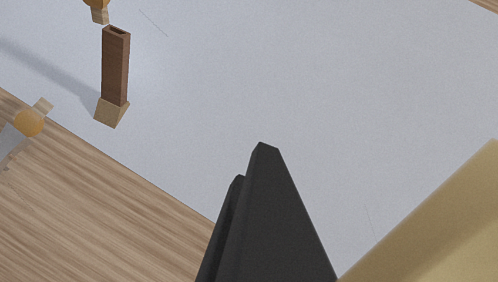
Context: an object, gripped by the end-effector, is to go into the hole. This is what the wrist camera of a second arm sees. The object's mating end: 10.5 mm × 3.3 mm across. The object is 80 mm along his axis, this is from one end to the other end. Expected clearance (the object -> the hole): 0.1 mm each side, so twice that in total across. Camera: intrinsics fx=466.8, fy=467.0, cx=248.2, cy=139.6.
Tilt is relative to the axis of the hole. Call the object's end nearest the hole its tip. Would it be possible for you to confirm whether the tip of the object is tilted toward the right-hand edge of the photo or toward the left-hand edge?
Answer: It is tilted toward the right-hand edge.

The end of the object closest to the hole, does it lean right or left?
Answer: It leans right.

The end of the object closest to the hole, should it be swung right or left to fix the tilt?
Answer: It should be swung left.

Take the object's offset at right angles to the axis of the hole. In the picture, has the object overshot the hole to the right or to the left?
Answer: It has overshot to the left.

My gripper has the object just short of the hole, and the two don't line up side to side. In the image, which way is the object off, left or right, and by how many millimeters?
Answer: Left, 8.8 mm
